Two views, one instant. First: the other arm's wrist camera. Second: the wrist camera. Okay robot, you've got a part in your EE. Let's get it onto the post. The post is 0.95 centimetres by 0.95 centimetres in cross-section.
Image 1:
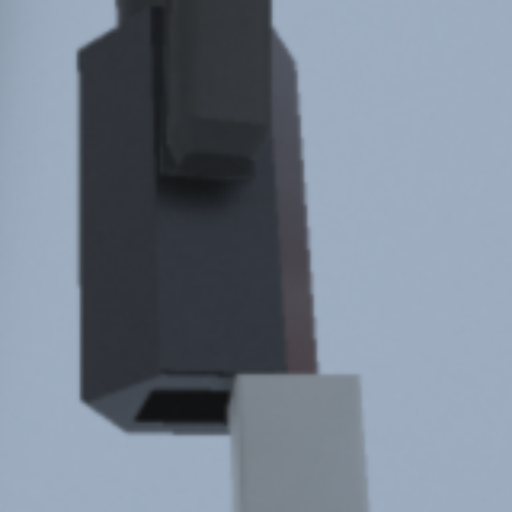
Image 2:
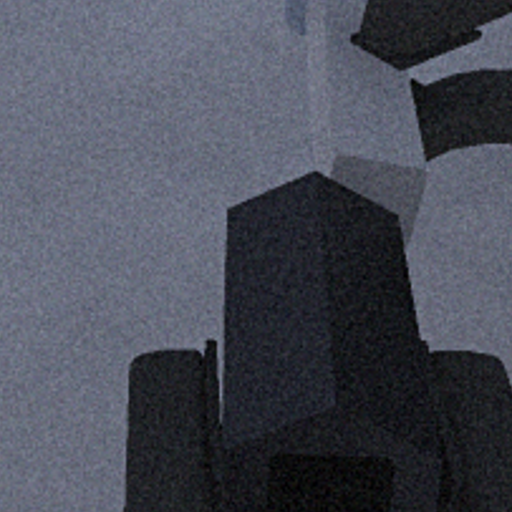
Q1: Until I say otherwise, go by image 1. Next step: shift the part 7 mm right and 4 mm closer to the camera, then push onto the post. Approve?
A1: Not yet. Roll the part 9° clockwise, as seen from its rear end. Then make that move, and slide it straight on.

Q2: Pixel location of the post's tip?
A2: (292, 393)

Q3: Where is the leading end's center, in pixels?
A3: (201, 407)

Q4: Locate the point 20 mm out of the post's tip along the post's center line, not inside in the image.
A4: (281, 162)

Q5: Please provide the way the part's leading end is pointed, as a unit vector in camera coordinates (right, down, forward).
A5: [0.02, 0.90, -0.44]

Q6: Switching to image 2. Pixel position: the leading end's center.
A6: (309, 251)

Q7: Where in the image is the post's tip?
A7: (372, 201)

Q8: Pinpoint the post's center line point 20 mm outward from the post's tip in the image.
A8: (388, 334)

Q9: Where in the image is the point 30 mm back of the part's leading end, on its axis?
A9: (327, 482)

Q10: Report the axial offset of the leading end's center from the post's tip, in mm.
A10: 0 mm

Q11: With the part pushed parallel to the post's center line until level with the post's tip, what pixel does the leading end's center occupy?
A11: (309, 248)

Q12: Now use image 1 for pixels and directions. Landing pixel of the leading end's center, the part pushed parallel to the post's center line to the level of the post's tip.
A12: (202, 412)
